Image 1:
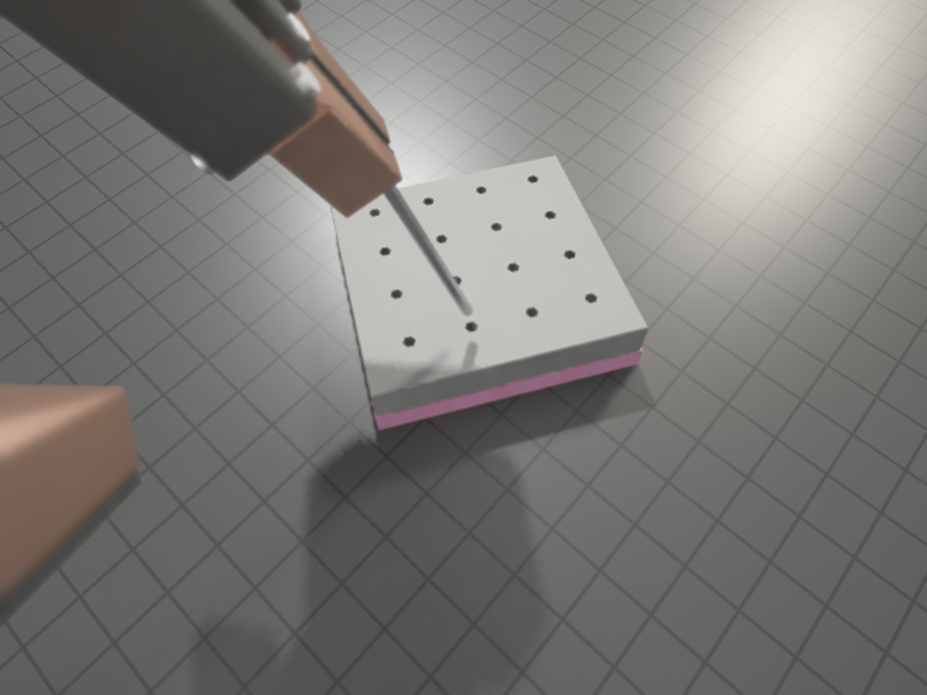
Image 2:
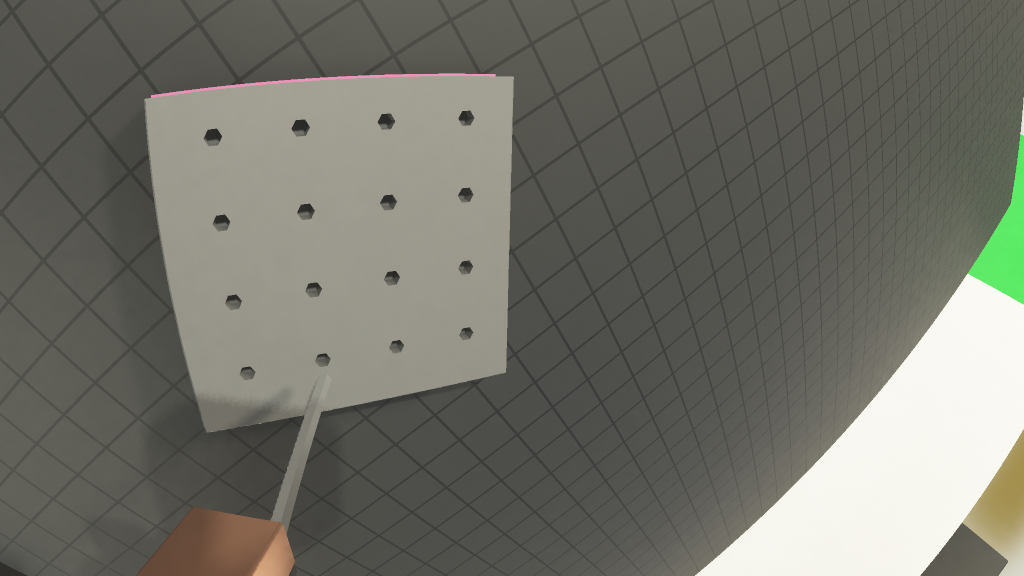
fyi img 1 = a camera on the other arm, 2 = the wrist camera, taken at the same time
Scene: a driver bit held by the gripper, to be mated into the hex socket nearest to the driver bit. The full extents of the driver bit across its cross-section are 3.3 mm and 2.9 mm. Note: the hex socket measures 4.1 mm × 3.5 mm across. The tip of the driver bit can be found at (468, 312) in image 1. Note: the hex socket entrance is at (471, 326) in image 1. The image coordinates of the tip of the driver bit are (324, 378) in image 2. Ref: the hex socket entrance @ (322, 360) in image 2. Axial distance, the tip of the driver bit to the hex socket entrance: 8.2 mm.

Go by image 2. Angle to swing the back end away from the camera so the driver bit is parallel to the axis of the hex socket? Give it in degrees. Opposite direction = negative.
+6

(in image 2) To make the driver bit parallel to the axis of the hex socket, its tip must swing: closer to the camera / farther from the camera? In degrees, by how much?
6° closer

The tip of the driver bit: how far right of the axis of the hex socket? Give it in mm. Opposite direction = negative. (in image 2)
-0.9

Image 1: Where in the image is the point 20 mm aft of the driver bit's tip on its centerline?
(441, 271)

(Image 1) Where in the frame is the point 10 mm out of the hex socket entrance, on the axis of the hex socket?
(470, 306)

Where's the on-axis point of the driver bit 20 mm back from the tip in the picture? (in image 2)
(308, 426)

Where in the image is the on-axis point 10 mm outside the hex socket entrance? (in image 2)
(329, 380)

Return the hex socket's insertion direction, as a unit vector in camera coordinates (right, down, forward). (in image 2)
[-0.45, -0.35, 0.83]

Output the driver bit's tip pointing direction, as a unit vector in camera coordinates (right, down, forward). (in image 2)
[-0.14, -0.33, 0.93]

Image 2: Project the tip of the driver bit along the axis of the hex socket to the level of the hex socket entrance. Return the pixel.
(319, 362)

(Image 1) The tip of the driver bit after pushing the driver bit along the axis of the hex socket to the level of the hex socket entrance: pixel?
(468, 328)

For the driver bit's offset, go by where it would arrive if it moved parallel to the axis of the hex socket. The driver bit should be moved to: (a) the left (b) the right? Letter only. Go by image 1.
b

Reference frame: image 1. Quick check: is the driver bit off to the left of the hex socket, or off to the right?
It's off to the left.
